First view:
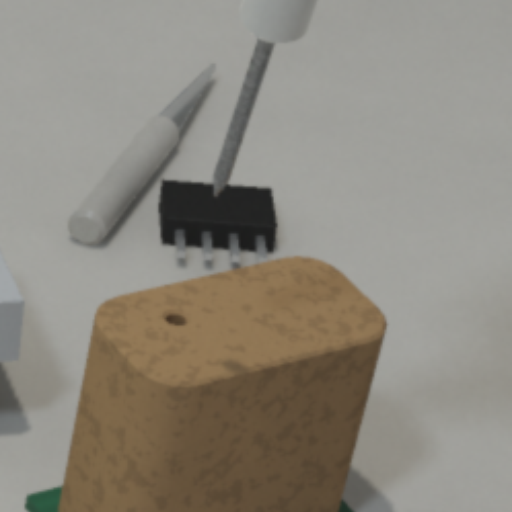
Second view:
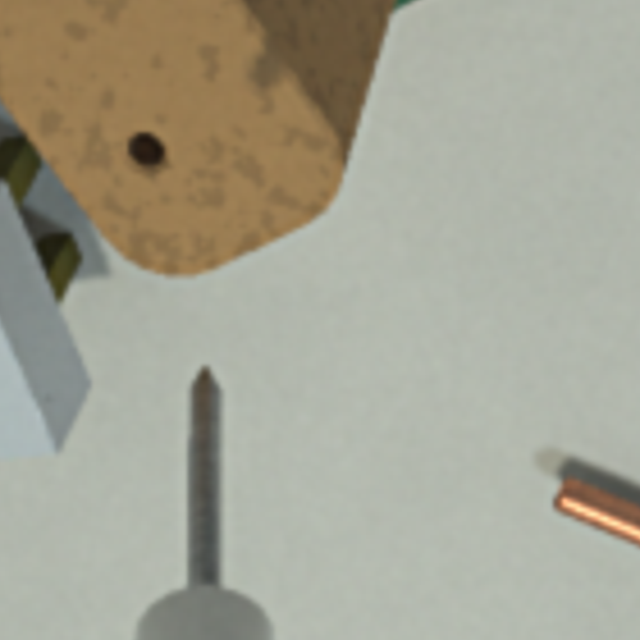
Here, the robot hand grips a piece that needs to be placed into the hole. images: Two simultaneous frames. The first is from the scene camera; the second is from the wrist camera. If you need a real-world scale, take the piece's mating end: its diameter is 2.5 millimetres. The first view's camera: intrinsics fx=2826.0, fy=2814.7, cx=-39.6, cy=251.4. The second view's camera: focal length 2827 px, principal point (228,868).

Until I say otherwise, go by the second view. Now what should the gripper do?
Swing the piece's back end 9 degrees left and 7 degrees away from the camera, pivoting on its tip. Shift the piece 10.4 mm left and 4.2 mm away from the camera. Then push it straight in.
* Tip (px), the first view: (215,195)
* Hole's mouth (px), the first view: (176,317)
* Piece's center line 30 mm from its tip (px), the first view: (265,42)
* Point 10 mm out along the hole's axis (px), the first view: (187,264)
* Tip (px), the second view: (205,366)
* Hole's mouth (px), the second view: (144,153)
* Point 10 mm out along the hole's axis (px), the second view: (119,218)
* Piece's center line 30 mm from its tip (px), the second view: (204,603)
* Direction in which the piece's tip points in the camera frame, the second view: [-0.01, -0.67, 0.74]
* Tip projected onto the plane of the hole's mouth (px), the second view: (274,157)
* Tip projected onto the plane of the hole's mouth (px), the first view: (180,360)
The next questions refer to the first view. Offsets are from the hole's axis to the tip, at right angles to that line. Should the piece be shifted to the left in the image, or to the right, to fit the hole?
It should be shifted to the left.
